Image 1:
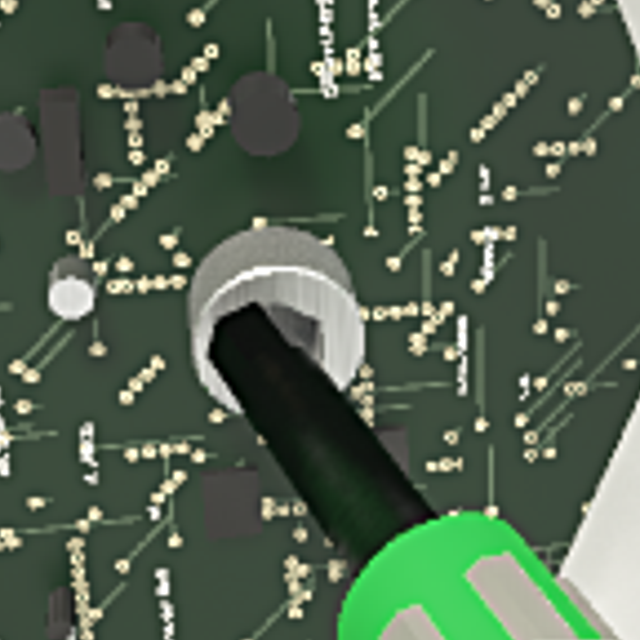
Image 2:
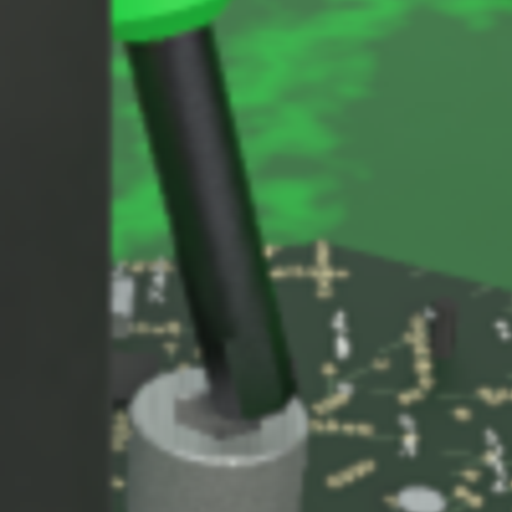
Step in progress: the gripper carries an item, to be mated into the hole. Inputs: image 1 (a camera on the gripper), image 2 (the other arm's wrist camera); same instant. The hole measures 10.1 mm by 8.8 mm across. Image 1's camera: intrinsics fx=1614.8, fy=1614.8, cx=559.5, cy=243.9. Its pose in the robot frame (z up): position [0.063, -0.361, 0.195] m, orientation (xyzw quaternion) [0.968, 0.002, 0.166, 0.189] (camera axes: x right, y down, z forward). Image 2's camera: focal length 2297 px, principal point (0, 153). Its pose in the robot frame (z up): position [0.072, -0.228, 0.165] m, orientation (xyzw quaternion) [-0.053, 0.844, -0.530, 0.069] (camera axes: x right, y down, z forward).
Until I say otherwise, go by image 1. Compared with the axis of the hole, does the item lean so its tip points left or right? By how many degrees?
Left, 16.1 deg

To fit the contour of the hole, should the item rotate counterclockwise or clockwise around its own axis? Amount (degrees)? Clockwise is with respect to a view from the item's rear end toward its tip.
Counterclockwise, 17.1 deg

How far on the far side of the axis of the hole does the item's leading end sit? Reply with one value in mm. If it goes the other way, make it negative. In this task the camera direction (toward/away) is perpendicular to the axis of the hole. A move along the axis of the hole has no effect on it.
-3

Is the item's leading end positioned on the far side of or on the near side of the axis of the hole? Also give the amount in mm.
Near side, 3 mm

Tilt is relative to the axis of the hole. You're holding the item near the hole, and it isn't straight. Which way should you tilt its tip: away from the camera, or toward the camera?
away

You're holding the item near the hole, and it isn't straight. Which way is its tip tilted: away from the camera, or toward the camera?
toward
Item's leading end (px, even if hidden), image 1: (244, 335)
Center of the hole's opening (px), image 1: (279, 346)
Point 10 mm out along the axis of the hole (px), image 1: (287, 387)
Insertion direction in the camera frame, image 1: [-0.24, -0.37, 0.90]
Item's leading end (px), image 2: (257, 407)
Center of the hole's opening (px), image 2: (219, 412)
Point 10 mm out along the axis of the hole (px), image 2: (226, 331)
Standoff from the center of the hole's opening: 3 mm
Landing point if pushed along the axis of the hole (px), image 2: (255, 430)
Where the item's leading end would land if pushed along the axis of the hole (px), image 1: (242, 324)

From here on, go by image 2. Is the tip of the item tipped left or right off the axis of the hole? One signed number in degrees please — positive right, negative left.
+17.2

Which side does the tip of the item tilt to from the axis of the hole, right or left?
Right
